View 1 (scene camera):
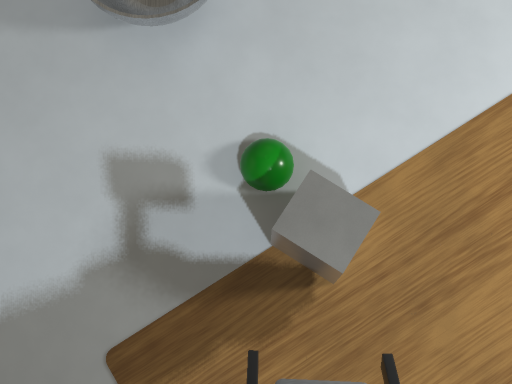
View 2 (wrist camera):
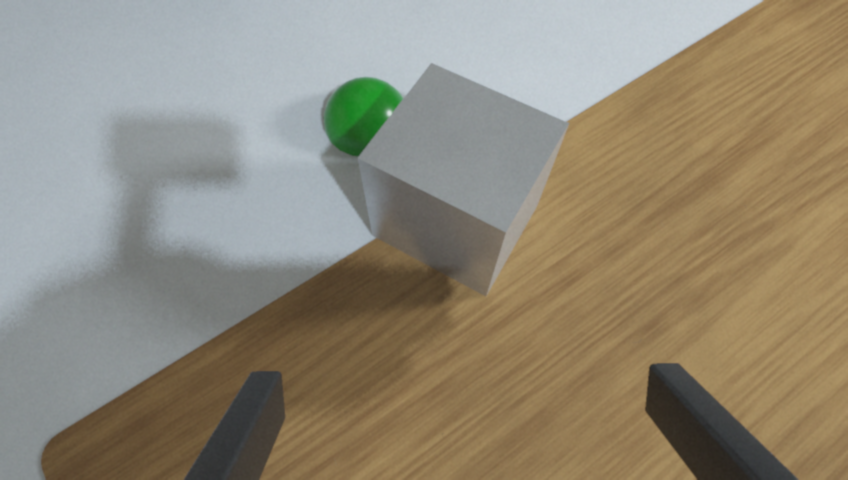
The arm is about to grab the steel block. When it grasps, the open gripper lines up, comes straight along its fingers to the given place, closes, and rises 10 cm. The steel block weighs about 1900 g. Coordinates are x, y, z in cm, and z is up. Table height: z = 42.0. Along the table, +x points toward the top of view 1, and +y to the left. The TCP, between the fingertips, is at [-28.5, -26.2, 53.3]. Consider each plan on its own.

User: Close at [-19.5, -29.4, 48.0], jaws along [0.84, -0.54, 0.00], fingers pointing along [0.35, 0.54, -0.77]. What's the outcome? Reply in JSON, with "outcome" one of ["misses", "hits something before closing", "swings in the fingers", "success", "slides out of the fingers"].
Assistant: {"outcome": "swings in the fingers"}

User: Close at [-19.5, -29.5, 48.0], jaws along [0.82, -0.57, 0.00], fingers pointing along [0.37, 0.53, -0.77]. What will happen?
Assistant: It swings in the fingers, since they grip too far from its center of mass.

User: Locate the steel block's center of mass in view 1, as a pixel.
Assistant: [322, 229]
